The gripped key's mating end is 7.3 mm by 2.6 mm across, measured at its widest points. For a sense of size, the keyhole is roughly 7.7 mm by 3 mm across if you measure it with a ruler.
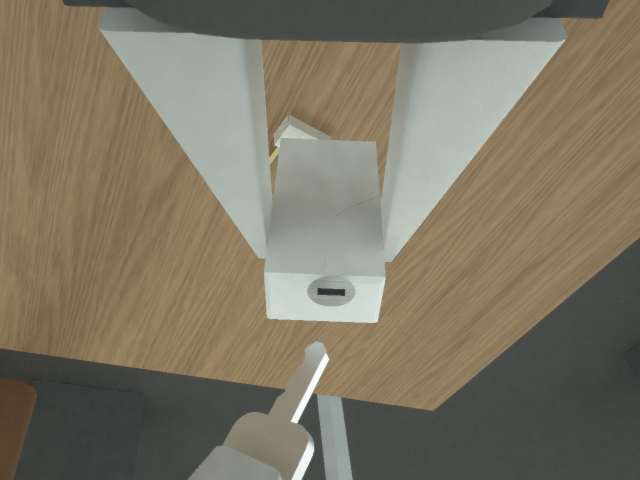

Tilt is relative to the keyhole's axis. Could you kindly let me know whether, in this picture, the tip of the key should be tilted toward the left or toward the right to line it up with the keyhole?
The tip should be tilted toward the left.

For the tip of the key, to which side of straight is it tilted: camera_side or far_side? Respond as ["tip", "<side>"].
["tip", "camera_side"]

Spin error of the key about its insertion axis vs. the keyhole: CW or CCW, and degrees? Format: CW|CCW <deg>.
CCW 24

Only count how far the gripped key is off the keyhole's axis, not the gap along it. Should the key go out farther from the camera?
No

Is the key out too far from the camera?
Yes

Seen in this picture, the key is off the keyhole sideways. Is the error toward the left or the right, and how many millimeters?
Toward the left, 2.6 mm

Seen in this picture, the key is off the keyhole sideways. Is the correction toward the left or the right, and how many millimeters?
Toward the right, 2.6 mm

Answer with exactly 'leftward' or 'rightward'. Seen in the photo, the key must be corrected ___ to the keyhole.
rightward
